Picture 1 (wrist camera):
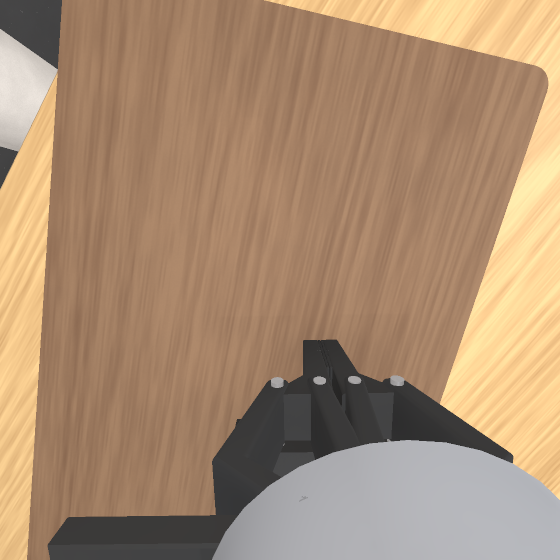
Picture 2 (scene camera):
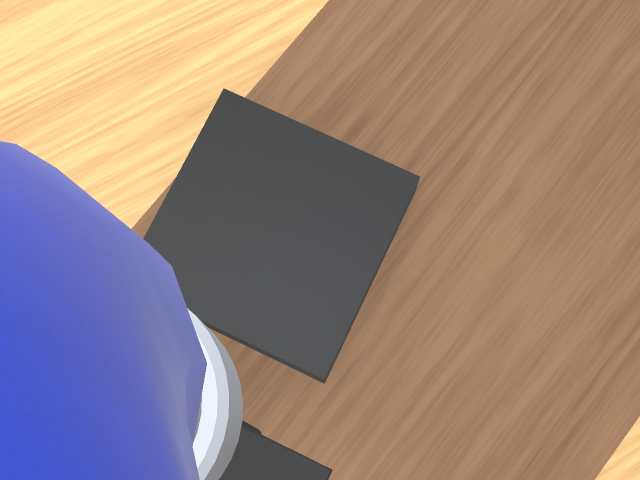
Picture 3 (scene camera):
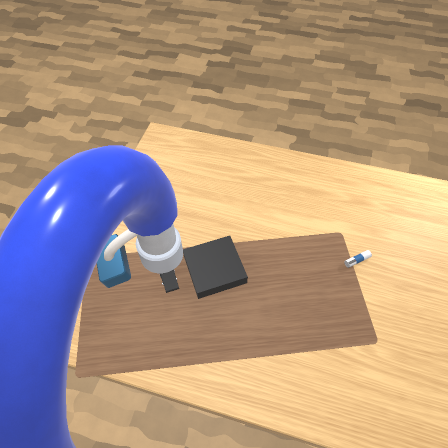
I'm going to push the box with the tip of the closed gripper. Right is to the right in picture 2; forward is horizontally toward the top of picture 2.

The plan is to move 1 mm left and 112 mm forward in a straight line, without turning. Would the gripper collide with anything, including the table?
Yes
